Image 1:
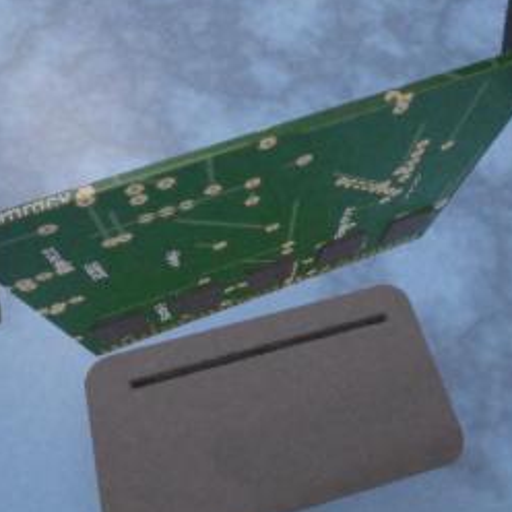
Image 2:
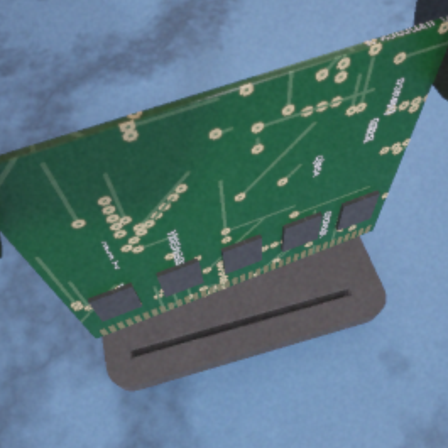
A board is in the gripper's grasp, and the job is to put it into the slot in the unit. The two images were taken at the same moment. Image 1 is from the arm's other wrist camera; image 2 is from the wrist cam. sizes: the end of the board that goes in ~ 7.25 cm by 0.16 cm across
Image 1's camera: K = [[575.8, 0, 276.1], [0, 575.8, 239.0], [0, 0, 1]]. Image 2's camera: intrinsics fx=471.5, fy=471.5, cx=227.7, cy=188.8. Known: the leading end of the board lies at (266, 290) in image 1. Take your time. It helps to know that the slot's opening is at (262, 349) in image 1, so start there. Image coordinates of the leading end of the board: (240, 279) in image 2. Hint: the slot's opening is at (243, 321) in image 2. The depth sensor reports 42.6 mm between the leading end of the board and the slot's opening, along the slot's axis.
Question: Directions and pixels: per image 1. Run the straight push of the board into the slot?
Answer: Not yet. Swing the board's rear end 4.2° away from the camera, pivoting on its lower end. Roll it 6.1° clockwise, as seen from its rear end. Shift the board 1.1 mm left and 1.2 mm towards the camera. Then slide it straight in.
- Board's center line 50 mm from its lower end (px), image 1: (278, 180)
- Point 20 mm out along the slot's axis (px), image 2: (244, 302)
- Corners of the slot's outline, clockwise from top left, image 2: (133, 349), (344, 289), (347, 295), (134, 356)
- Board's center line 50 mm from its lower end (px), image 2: (232, 146)
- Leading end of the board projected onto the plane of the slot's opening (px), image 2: (240, 325)
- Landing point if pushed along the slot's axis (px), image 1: (266, 345)
